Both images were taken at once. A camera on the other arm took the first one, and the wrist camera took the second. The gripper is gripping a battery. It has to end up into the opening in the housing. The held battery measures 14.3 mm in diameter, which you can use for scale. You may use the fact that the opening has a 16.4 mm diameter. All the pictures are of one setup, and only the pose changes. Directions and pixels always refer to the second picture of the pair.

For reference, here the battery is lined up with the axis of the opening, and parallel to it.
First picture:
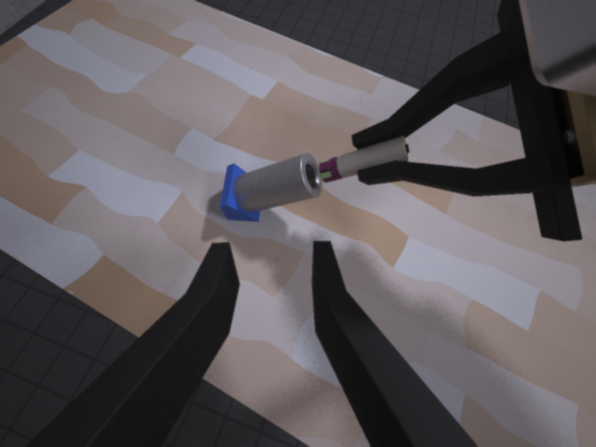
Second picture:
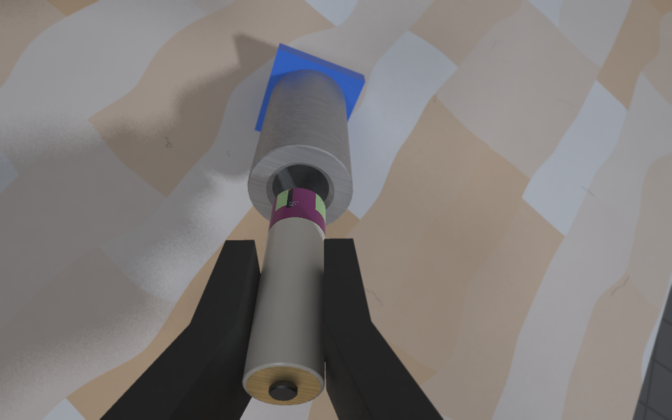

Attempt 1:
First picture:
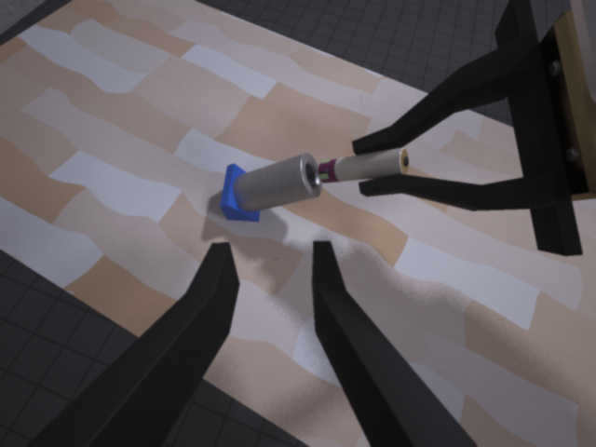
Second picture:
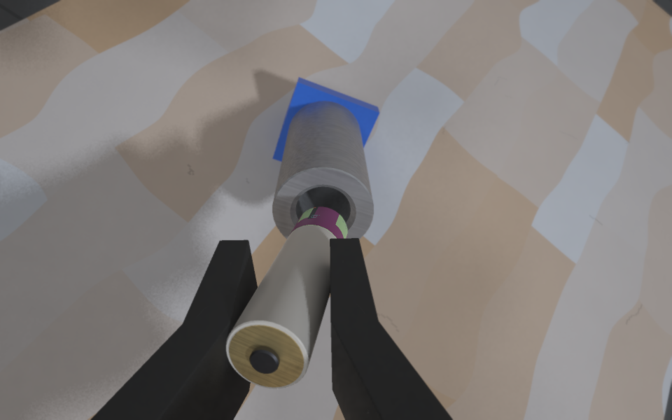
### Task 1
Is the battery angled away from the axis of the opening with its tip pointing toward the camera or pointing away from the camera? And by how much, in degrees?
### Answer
away, 10°

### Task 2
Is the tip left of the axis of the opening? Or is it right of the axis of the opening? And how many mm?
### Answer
left, 0.1 mm

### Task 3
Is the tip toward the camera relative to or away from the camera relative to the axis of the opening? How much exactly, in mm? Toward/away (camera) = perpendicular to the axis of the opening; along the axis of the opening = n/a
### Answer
away, 0.1 mm

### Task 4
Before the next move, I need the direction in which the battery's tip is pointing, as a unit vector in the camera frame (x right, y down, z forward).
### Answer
[0.16, -0.38, 0.91]

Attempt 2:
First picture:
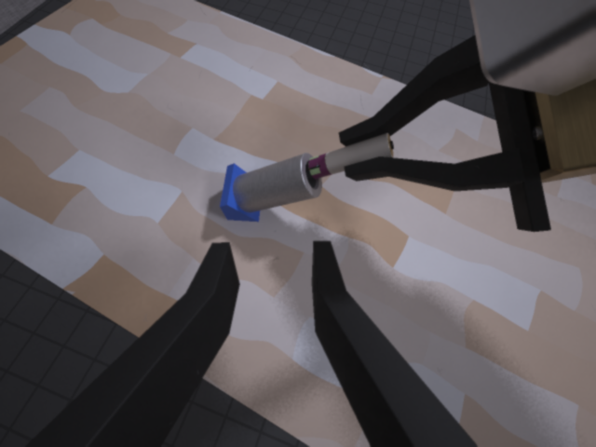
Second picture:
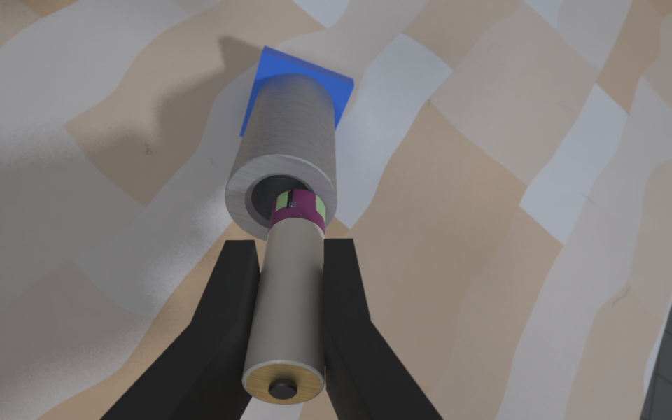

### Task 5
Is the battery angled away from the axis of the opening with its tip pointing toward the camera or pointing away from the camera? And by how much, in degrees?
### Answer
away, 1°

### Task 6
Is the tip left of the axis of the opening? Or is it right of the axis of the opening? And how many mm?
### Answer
right, 4.9 mm

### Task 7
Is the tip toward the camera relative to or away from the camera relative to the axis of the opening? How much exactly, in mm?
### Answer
away, 1.3 mm

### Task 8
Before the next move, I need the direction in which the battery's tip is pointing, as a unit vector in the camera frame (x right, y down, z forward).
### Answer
[-0.01, -0.61, 0.80]

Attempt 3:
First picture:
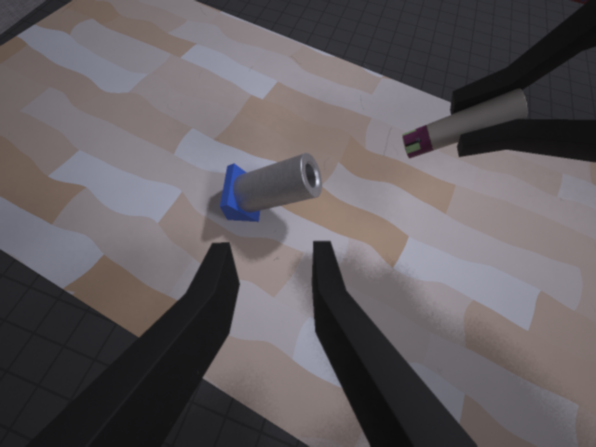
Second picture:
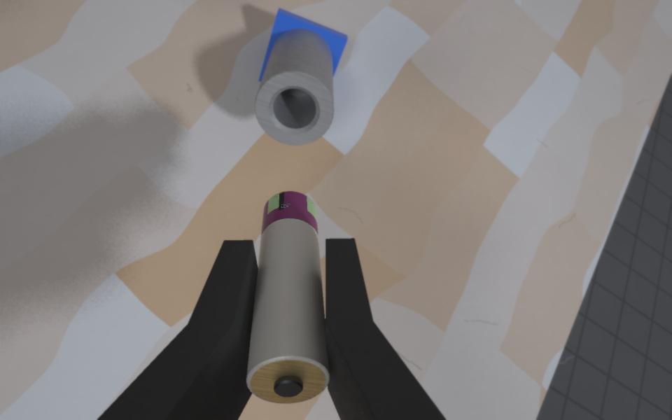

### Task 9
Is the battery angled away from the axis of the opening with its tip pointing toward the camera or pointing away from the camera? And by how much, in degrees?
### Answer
away, 3°

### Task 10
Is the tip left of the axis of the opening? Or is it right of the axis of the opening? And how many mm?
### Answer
right, 2.8 mm

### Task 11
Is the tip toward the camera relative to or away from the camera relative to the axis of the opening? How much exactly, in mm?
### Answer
away, 2.9 mm

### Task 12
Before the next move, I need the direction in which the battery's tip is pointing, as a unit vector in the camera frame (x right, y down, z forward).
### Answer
[-0.08, -0.58, 0.81]

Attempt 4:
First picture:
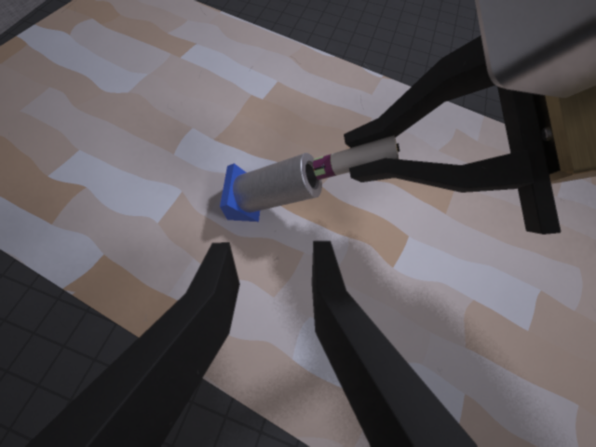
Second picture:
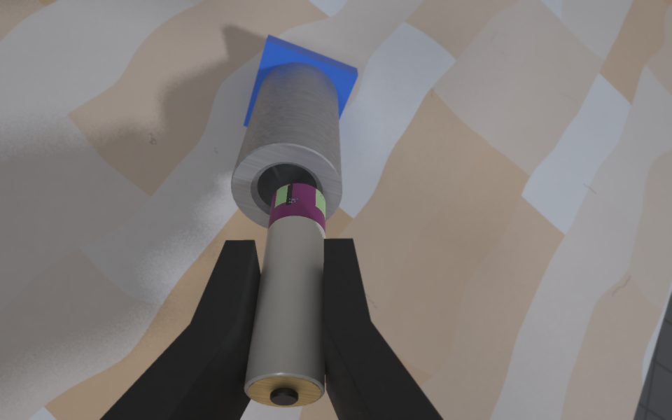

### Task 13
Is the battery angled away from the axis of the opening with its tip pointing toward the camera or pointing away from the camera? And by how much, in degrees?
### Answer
toward, 4°

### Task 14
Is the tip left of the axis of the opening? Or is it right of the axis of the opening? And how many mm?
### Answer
right, 3.5 mm

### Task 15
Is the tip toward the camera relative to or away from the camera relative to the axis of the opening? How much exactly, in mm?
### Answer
away, 0.7 mm

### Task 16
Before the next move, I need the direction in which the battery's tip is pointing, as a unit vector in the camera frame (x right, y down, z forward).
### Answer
[-0.01, -0.69, 0.73]
